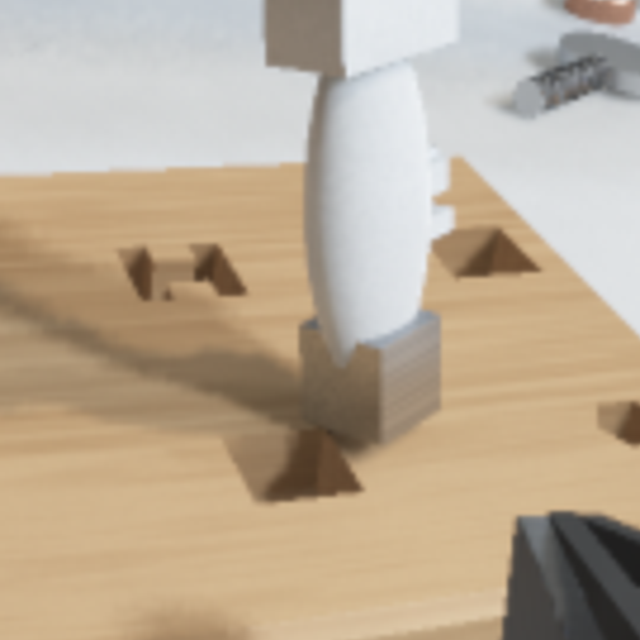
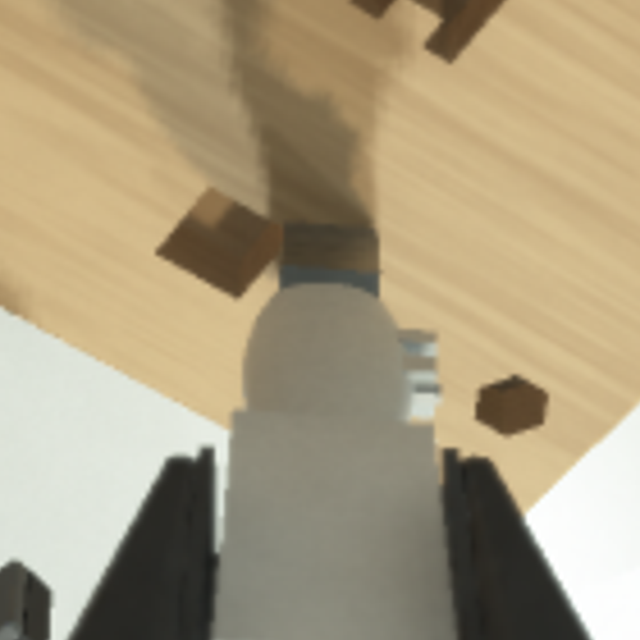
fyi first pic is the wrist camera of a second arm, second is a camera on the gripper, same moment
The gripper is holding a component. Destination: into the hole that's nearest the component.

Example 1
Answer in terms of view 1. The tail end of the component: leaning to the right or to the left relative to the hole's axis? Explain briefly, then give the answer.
Leading end at (372, 417)
30 mm back along its center line: (366, 112)
If it were straight, that would be at (420, 128)
The difference has a component of 55.7 px to the left
At about 11.28 px/mm, that's 55.7 / 11.28 = 4.9 mm
Its tail end leans asin(4.9 / 30) = 9° that way, so its leading end points to the right
=> Left
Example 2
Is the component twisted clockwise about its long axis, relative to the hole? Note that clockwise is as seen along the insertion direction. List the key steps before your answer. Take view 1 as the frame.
Across its leading end, its midline runs from (335, 405) to (410, 429)
Matched to the hole, that would run from (354, 398) to (390, 436)
So it's rolled about 30° anticlockwise
=> No
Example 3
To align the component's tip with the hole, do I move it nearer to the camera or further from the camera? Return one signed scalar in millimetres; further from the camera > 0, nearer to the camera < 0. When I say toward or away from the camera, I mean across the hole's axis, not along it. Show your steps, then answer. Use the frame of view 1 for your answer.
View 1: leading end at (372, 417), hole at (292, 464)
View 2: leading end at (327, 265), hole at (224, 244)
Let g be the gap along the axis, d the offset away from view 1's camera, and s the offset to the right in view 1
s ≈ 6.7 mm
In view 1 it looks 5.6 mm out along the axis: 0.82 g + 0.57 d - 0.02 s = 5.6
In view 2 it looks 1.2 mm out along the axis: 0.61 g - 0.45 d + 0.65 s = 1.2
Solving: g = 1.1 mm, d = 8.5 mm
=> -8.5
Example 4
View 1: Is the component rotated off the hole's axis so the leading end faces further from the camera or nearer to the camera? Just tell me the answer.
Nearer
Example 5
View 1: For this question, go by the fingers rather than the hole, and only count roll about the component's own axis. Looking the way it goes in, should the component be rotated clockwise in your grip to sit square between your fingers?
No
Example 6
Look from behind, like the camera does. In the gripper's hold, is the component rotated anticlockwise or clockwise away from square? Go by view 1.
It's rotated clockwise by 5 degrees.
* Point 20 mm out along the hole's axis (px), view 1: (320, 273)
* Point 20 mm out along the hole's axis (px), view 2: (211, 377)
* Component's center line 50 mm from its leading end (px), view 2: (329, 570)
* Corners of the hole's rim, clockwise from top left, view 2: (209, 185), (294, 234), (238, 300), (153, 253)
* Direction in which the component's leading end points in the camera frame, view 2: [0.02, -0.25, 0.97]
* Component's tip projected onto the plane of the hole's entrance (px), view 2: (327, 258)
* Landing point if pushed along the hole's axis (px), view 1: (370, 426)
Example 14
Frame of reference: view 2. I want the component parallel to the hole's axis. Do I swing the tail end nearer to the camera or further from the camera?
Further
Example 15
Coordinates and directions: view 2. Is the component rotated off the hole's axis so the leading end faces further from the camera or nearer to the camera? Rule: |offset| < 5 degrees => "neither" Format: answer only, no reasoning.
Further
